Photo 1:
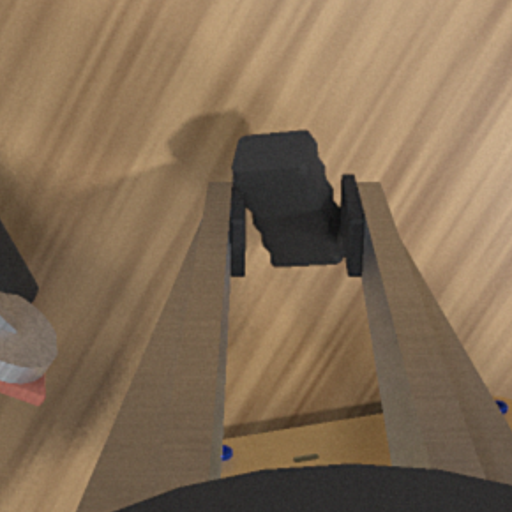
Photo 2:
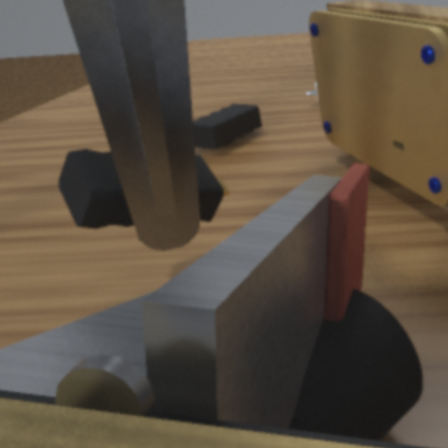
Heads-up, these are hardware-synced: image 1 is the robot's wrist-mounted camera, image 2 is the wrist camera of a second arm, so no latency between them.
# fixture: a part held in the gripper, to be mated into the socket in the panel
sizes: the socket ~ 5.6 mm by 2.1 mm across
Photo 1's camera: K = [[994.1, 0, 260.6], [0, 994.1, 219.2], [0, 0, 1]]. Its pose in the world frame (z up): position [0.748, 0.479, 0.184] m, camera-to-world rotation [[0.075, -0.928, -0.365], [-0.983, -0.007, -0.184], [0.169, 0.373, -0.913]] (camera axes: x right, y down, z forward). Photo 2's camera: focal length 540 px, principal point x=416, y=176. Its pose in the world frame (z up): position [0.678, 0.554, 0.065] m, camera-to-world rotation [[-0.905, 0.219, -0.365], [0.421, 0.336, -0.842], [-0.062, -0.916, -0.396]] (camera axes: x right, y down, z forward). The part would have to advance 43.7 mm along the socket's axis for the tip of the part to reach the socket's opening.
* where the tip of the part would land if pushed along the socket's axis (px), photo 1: x=327, y=453
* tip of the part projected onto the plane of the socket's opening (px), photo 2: x=389, y=141
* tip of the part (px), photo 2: x=224, y=187
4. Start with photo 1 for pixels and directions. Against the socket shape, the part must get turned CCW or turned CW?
CCW
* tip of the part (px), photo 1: x=315, y=262
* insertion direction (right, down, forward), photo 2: [0.83, -0.27, 0.49]
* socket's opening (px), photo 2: x=398, y=145
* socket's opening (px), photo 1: x=306, y=458
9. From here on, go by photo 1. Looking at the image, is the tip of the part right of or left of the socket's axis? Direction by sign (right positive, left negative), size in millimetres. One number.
4.4
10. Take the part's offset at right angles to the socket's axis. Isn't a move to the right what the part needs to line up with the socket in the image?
No
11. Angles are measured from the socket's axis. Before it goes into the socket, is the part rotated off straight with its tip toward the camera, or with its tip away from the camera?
It's rotated with its tip away from the camera.
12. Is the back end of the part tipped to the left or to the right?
left
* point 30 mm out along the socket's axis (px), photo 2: x=289, y=176
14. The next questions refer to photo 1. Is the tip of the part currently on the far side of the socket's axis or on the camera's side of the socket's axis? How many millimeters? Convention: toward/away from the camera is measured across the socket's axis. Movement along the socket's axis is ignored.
1.1 mm to the far side
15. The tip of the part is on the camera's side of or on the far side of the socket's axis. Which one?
far side
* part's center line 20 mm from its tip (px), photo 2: x=134, y=188
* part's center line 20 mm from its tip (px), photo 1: x=287, y=193
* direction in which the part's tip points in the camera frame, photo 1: [0.28, 0.64, 0.71]
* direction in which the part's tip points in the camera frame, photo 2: [0.60, 0.01, 0.80]
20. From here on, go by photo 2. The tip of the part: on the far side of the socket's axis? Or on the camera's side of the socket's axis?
far side
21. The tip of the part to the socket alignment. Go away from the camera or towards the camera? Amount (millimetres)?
4.2 mm towards
